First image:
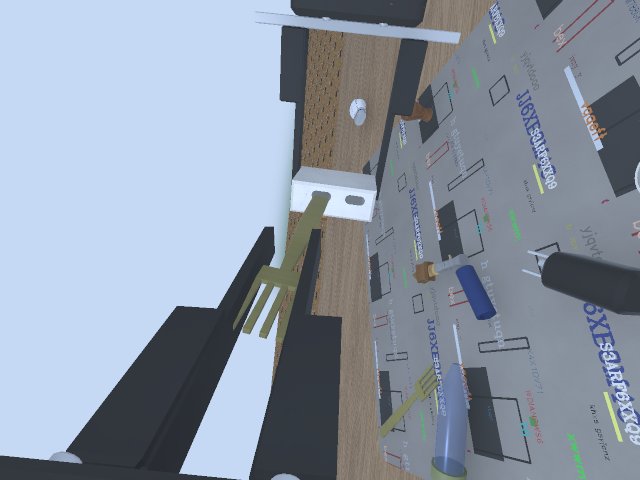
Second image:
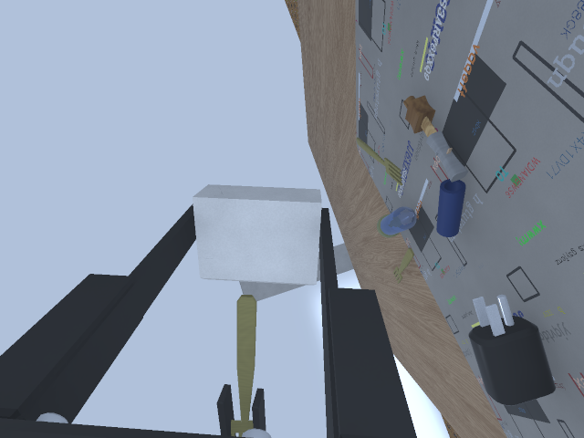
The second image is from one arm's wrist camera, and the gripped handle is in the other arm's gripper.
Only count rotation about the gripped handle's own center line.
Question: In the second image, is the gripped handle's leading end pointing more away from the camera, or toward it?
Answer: toward

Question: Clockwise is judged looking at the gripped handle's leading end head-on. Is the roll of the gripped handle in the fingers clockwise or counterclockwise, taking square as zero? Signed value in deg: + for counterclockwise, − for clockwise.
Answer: 10

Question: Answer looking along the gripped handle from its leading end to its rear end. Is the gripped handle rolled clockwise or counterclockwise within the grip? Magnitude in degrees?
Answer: 10° counterclockwise

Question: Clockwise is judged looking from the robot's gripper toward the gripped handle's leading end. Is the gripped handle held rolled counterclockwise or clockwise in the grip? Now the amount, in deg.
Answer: 10° clockwise
